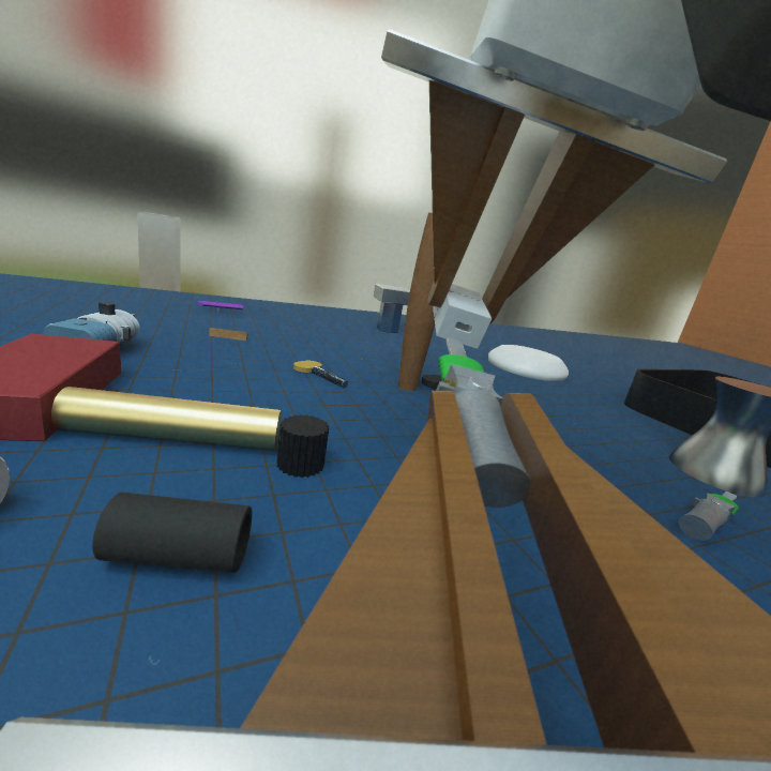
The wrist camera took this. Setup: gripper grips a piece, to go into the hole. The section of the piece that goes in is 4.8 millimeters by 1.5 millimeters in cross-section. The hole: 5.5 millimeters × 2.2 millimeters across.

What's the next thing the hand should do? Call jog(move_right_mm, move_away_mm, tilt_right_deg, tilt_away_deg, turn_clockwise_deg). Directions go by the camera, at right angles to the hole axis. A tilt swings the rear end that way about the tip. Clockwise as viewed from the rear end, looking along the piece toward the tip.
jog(4.0, 1.6, -1, -1, 2)
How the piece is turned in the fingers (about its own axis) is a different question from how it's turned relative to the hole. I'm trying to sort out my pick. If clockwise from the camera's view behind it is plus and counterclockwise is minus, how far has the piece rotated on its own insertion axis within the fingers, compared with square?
15°
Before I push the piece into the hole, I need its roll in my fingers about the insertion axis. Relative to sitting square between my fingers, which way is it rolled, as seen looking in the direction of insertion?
Clockwise
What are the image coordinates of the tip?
[453, 341]
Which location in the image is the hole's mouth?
[463, 327]
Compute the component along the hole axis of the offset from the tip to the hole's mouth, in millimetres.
12.0
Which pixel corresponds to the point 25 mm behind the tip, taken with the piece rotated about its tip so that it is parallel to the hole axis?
[463, 382]
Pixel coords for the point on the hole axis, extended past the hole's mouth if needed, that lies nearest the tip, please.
[468, 342]
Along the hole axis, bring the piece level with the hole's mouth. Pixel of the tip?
[450, 326]
